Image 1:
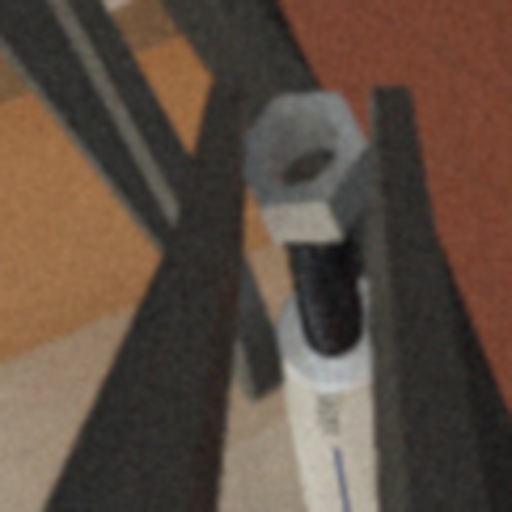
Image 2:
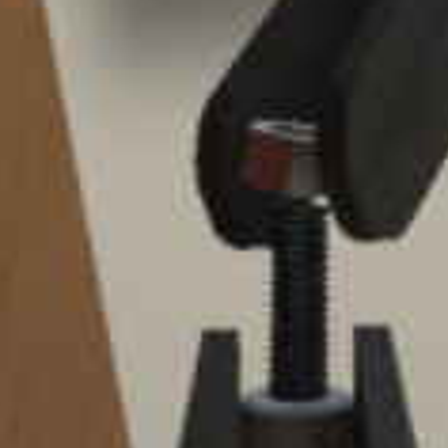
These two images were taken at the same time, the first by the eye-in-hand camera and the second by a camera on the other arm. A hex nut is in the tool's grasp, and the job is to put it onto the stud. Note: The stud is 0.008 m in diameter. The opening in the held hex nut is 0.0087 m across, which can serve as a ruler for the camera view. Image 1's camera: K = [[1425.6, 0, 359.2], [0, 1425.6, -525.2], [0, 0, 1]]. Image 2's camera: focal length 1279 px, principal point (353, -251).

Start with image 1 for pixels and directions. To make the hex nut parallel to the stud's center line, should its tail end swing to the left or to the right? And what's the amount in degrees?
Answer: 9° right
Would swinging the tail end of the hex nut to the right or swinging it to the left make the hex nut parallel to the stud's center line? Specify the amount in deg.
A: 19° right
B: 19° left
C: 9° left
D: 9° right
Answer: D
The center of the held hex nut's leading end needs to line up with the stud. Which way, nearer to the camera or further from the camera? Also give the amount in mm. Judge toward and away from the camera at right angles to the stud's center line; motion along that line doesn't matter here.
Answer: 1 mm nearer
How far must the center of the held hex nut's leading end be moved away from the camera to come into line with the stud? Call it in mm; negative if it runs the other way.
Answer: -1
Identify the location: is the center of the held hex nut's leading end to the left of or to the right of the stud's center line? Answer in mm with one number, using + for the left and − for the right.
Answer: 0
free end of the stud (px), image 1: (315, 212)
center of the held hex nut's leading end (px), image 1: (315, 185)
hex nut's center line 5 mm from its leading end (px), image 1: (303, 157)
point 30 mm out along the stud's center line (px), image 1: (286, 30)
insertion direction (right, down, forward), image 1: [0.08, 0.86, 0.50]
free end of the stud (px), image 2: (300, 206)
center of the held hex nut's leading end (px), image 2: (294, 185)
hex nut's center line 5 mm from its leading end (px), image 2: (299, 146)
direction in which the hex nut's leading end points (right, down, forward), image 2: [-0.14, 0.98, -0.16]
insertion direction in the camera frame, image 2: [0.00, 0.97, -0.23]
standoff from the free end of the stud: 3 mm
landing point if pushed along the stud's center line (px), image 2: (293, 207)
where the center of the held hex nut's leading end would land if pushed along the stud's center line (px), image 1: (317, 200)
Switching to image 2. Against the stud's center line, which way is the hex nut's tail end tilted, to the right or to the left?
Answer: right
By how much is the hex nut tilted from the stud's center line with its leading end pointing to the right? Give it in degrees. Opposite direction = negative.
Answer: -8
